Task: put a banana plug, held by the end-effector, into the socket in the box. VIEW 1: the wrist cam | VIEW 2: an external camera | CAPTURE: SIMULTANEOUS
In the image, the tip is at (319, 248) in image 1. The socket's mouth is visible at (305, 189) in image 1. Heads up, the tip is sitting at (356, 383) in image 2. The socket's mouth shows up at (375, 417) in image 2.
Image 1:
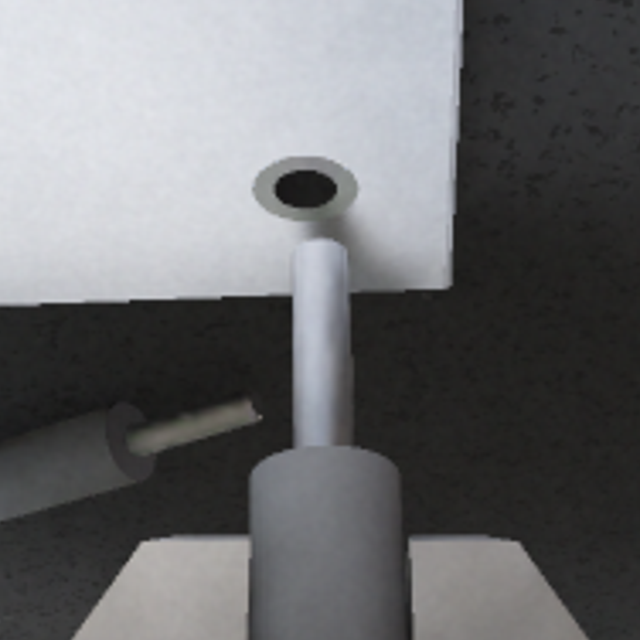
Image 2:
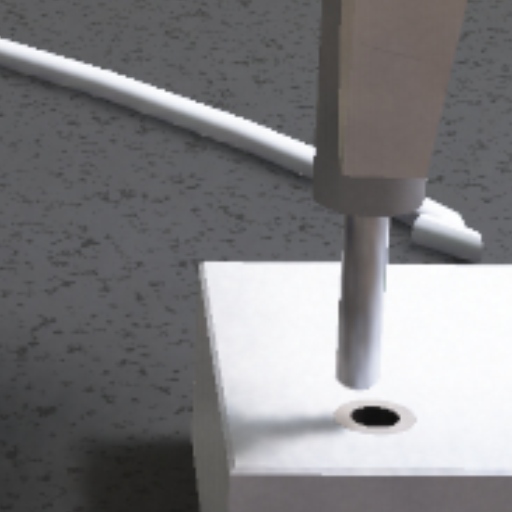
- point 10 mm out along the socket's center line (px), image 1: (305, 309)
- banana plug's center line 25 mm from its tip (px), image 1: (327, 579)
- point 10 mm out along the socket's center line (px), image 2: (382, 316)
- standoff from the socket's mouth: 0.4 cm
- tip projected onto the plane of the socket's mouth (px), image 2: (354, 421)
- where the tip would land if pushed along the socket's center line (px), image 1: (319, 205)
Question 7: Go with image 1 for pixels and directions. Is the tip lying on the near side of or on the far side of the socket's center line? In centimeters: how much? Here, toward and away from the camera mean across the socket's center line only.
far side, 0.2 cm
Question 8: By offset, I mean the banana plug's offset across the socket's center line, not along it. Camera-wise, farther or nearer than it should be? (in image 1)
Farther
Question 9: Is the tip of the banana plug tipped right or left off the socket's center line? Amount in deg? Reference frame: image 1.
left, 1°
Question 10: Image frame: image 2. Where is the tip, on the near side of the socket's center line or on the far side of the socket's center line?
near side
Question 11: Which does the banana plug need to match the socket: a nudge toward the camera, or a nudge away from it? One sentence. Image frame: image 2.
It needs a nudge away from the camera.
